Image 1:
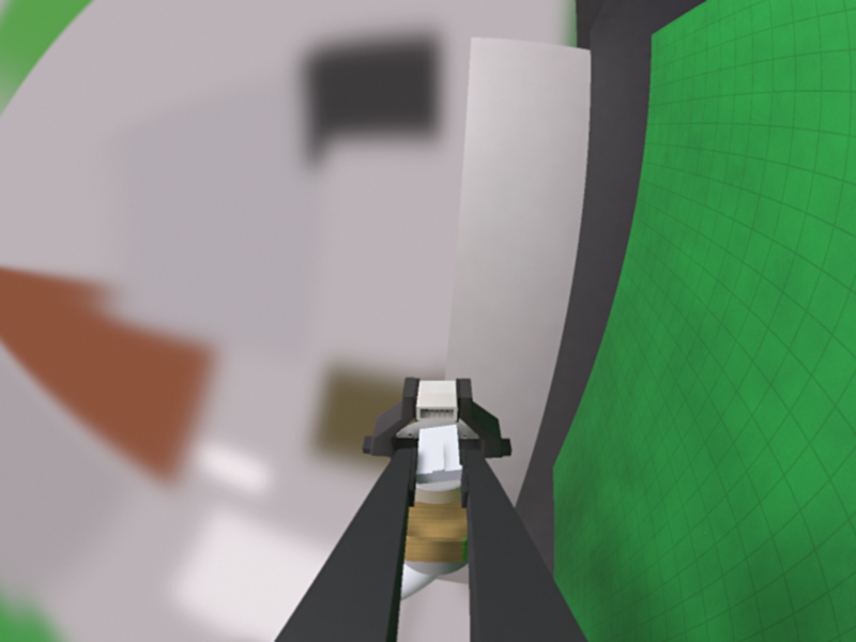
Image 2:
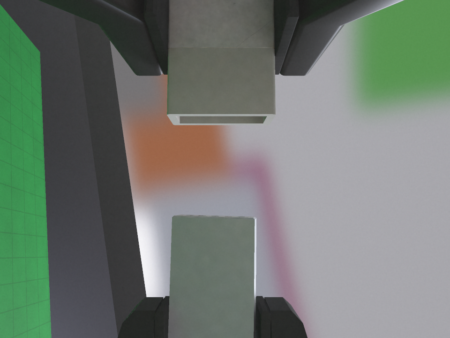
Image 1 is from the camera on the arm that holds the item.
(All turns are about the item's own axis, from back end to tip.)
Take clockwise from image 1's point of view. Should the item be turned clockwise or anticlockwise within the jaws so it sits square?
clockwise
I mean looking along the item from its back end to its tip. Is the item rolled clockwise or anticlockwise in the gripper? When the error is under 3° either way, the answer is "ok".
anticlockwise
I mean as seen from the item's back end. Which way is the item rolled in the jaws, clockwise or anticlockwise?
anticlockwise
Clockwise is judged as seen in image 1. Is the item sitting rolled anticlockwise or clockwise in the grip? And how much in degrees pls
10° anticlockwise
